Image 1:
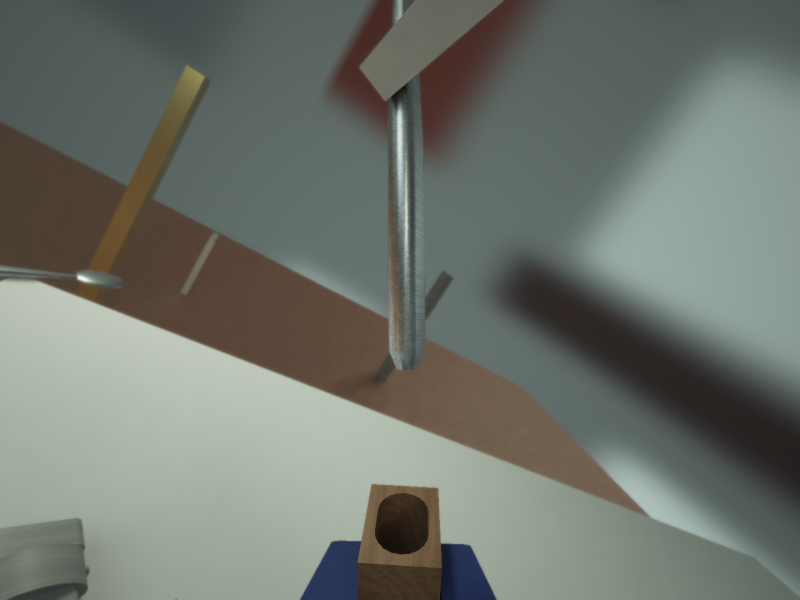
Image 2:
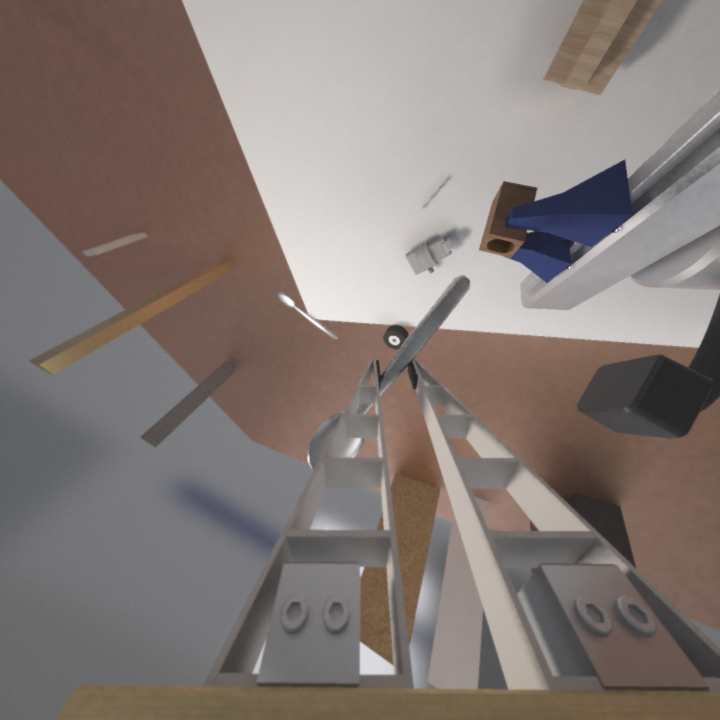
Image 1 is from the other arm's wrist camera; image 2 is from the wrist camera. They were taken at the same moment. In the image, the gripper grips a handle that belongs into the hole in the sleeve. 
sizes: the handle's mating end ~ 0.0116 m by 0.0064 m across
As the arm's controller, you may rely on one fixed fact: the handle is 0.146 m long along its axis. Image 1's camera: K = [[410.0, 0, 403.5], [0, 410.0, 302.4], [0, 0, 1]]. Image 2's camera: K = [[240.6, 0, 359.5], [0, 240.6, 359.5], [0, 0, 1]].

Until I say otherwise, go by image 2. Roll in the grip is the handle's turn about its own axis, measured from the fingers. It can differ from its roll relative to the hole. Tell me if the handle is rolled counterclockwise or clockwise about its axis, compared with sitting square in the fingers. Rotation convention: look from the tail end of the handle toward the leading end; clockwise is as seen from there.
clockwise

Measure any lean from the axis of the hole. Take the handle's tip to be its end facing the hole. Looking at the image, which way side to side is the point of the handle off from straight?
Right

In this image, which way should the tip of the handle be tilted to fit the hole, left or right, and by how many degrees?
Left, 20 degrees

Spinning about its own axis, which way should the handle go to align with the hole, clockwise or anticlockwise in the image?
It should go anticlockwise.

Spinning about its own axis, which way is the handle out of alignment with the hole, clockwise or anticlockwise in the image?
It's out clockwise.

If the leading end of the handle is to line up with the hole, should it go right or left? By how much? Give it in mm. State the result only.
right, 14.2 mm

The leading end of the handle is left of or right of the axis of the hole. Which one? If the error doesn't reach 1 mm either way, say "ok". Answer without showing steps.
left
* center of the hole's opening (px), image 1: (402, 521)
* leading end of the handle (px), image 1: (408, 368)
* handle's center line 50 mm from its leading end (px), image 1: (405, 149)
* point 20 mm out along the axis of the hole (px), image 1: (405, 436)
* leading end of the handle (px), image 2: (465, 278)
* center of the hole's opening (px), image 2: (500, 246)
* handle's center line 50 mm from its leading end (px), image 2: (416, 342)
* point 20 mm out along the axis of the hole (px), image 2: (492, 274)
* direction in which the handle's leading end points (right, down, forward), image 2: [0.62, -0.78, 0.06]
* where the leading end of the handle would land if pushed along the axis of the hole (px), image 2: (476, 241)
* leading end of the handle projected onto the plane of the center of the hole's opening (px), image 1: (404, 473)

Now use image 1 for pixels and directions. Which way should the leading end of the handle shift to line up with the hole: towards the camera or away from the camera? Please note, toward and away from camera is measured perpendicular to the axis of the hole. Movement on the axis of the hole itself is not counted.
towards

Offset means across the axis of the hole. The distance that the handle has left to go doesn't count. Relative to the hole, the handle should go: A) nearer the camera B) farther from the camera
A
